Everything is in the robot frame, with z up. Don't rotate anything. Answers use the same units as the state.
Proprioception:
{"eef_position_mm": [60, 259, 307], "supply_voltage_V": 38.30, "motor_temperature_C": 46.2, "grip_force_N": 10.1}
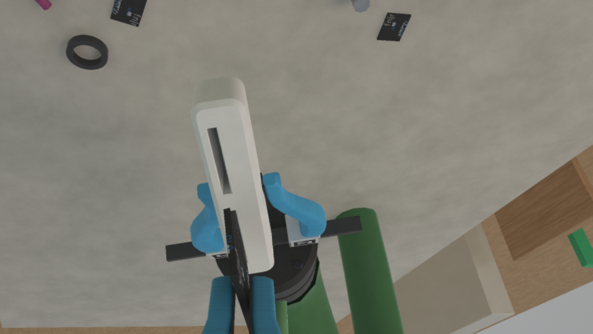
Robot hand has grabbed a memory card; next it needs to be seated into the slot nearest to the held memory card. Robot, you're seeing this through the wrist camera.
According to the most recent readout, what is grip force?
10.1 N
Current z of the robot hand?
307
